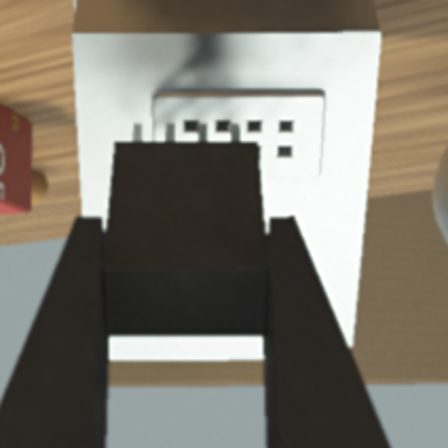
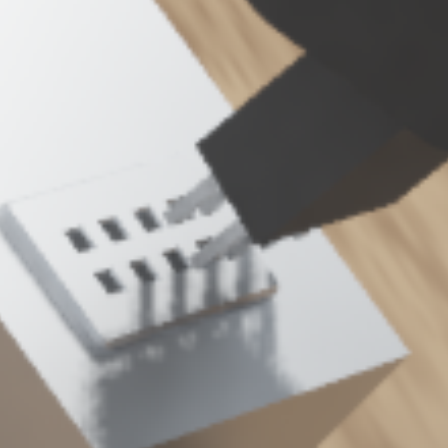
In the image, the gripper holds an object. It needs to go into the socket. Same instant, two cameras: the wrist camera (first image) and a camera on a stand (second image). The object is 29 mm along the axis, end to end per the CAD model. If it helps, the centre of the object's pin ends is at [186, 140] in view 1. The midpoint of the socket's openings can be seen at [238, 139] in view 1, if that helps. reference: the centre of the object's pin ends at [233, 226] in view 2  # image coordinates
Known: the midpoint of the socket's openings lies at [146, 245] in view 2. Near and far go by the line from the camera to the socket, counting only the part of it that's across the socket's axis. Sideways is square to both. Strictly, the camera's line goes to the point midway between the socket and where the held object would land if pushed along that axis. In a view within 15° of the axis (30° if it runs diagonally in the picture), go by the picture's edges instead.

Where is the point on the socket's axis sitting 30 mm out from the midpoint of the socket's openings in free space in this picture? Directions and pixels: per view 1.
[248, 329]

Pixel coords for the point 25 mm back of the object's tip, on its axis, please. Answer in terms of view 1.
[185, 275]

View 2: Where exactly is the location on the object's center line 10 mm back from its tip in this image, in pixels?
[324, 151]

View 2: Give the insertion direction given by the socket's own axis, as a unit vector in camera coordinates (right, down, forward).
[-0.63, 0.55, 0.56]

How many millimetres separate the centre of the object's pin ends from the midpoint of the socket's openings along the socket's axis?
2.4 mm

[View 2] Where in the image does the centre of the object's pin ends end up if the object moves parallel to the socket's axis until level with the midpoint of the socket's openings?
[214, 246]

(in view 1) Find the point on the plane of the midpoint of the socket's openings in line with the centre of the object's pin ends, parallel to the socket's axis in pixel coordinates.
[186, 127]

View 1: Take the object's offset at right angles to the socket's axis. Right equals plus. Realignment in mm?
5.7 mm

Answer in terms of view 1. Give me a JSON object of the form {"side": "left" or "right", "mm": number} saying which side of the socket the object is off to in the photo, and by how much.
{"side": "left", "mm": 5.7}

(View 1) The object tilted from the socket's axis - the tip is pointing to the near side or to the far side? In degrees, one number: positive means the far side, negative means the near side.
6.3

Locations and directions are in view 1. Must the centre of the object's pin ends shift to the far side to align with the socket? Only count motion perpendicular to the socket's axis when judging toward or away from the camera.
Yes

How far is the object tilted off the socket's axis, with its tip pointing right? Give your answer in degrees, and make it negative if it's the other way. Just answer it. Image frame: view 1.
0.1

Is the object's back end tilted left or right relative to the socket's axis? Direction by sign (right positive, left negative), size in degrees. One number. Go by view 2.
6.1

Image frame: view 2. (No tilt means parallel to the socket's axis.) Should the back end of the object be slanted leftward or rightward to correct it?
It should be slanted leftward.
